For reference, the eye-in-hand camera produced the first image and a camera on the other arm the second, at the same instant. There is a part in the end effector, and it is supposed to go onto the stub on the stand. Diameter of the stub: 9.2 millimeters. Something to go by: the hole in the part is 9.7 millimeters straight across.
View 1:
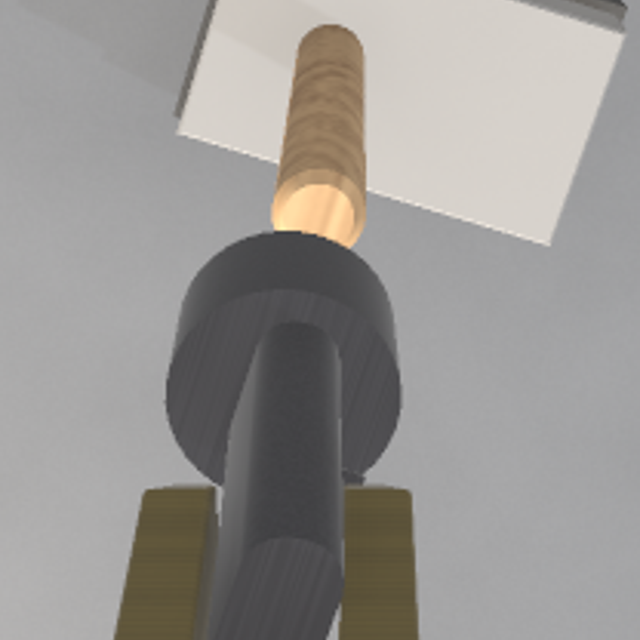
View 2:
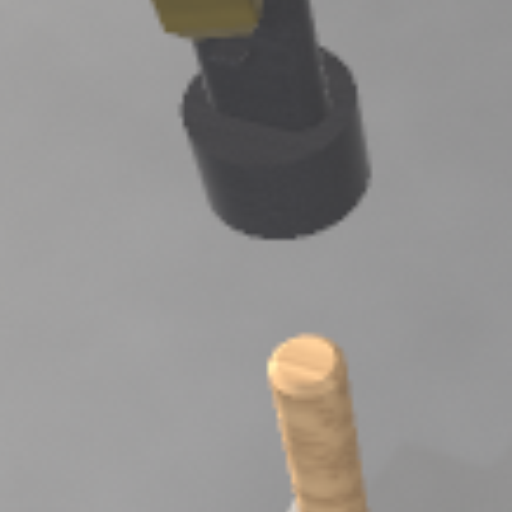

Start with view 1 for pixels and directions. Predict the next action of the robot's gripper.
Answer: Tilt the part's tail end 2.4° toward the viewer, pivoting on its leading end. Move the part 2 mm to the right and 1 mm away from the viewer. Then push it straight on.
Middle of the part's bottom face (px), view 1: (286, 329)
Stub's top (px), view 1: (318, 217)
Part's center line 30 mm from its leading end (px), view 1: (276, 564)
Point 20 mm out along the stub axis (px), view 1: (312, 302)
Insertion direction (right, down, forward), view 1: [0.00, -0.19, 0.98]
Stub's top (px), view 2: (305, 360)
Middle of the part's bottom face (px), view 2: (288, 178)
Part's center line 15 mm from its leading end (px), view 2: (260, 66)
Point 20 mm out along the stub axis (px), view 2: (284, 243)
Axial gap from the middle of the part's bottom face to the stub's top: 28 mm
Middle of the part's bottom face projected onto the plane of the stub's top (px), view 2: (317, 348)
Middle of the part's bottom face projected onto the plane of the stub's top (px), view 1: (300, 206)
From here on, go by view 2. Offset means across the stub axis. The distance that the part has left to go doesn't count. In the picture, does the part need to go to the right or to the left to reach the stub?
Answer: It needs to go to the left.
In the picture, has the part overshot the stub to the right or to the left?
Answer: It has overshot to the right.
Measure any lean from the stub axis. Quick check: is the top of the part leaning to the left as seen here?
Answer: Yes.
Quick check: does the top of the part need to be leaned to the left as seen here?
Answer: No.
